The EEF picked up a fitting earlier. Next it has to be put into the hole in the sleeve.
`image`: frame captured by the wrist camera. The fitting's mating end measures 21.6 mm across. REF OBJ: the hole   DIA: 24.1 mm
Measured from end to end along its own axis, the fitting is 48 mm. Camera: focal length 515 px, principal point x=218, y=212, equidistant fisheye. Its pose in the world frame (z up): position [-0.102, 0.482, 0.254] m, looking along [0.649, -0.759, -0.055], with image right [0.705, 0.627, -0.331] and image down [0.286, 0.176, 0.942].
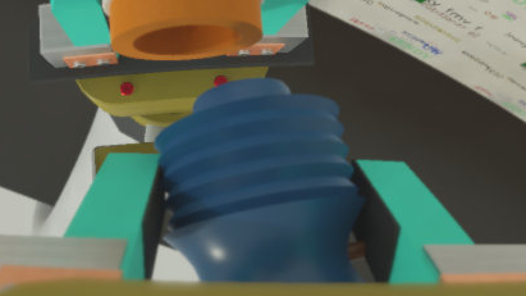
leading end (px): x=240, y=97
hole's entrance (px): x=187, y=41
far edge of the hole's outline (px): x=190, y=54
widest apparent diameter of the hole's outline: 109 px
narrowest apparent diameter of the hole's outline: 29 px
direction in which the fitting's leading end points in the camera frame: [-0.18, -0.97, 0.14]
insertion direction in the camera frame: [-0.07, -1.00, -0.06]
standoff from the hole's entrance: 13.4 mm
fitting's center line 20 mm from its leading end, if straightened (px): x=247, y=188
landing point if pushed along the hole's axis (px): x=235, y=38
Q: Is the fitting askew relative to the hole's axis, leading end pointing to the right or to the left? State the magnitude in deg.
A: 6 degrees left
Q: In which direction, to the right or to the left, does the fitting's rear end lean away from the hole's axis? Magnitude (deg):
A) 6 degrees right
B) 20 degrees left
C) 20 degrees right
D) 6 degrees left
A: A
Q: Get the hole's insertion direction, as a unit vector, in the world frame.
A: [-0.38, -0.18, -0.91]
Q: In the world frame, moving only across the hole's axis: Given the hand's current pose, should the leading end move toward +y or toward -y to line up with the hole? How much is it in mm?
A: 6.2 mm -y
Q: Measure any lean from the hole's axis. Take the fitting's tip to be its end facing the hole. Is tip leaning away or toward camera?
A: away
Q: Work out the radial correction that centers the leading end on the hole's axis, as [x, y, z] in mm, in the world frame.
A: [-7.6, -6.2, 4.3]
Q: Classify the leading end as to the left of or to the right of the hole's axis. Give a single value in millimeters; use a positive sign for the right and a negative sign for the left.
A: +10.7
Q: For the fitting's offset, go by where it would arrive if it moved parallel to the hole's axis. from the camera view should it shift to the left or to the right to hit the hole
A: to the left
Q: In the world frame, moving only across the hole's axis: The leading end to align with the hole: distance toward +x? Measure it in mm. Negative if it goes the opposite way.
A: -7.6
